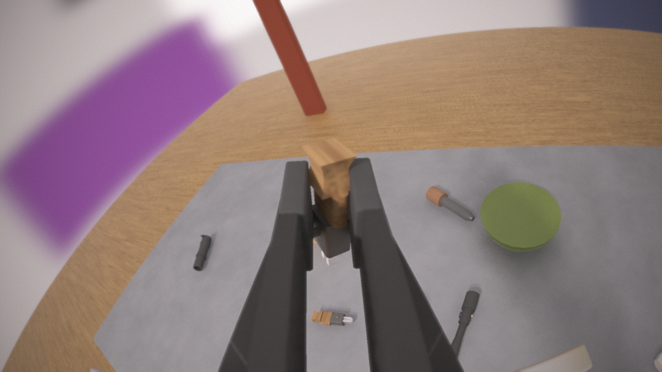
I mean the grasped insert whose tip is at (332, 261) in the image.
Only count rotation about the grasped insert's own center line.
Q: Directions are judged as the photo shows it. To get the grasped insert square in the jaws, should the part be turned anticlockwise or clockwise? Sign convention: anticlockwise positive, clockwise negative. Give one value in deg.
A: -25.4
